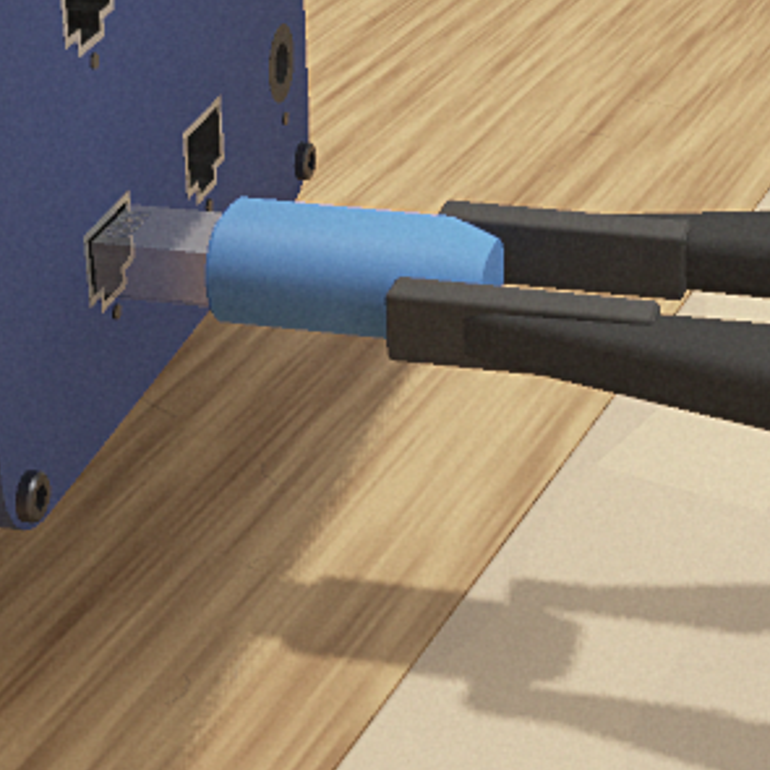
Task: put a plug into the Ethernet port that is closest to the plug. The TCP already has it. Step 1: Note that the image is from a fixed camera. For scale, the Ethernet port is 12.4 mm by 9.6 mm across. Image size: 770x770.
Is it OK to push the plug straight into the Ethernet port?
Yes. It's lined up and straight, so guide it straight in.
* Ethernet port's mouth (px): (109, 247)
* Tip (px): (110, 247)
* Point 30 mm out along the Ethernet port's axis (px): (346, 270)
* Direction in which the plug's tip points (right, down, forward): [-0.98, -0.10, 0.18]
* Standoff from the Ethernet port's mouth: 0.0 cm
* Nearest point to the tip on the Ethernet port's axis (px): (110, 248)
